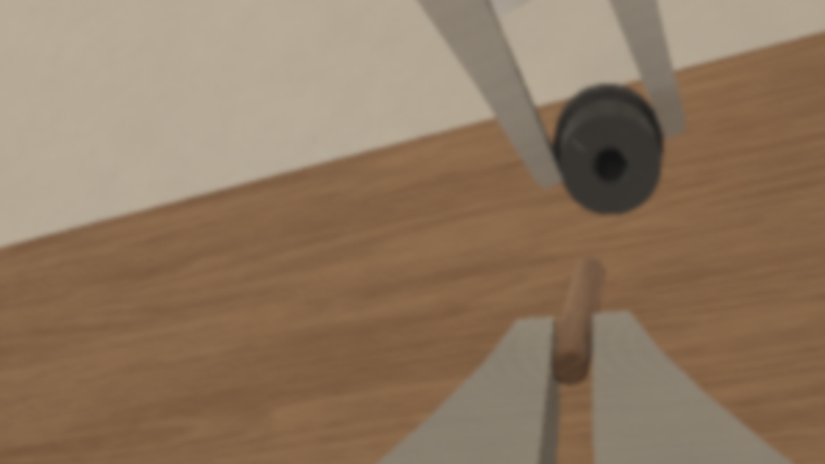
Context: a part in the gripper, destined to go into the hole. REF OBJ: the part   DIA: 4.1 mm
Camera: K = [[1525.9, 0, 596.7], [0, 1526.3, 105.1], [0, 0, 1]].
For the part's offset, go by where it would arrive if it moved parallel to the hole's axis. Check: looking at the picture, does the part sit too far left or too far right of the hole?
Too far left
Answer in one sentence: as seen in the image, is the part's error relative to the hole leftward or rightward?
Its error is leftward.
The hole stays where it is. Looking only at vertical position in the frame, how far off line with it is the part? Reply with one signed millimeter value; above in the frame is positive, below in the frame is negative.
-11 mm
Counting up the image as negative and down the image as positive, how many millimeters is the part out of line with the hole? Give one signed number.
+11 mm
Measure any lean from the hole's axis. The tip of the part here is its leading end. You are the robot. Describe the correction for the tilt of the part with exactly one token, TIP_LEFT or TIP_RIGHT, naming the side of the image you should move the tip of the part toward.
TIP_LEFT
